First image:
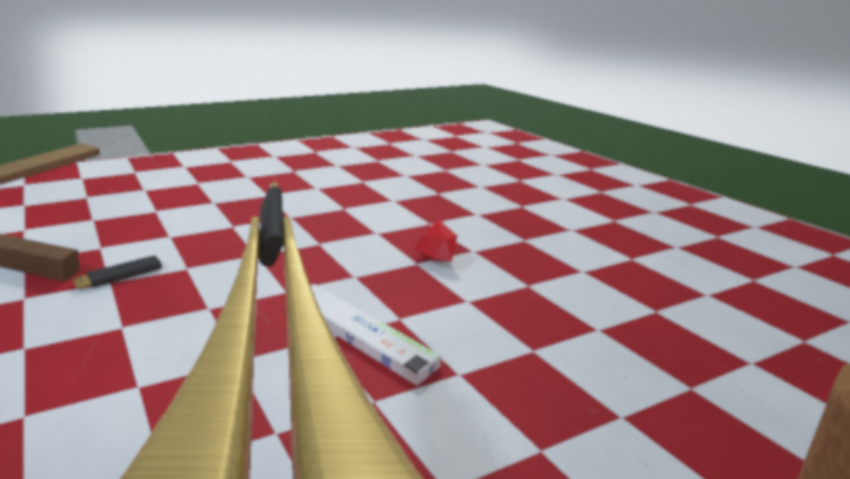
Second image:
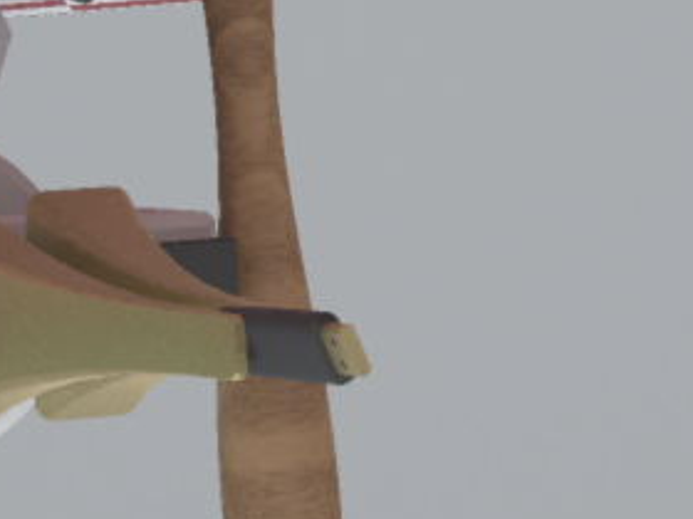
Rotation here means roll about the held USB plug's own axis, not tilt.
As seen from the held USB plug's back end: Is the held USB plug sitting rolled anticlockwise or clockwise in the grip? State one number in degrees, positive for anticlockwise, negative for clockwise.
-23

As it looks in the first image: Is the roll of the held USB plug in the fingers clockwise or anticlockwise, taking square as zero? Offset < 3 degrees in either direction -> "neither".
Clockwise

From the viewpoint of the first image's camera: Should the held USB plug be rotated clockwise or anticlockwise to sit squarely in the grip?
Anticlockwise
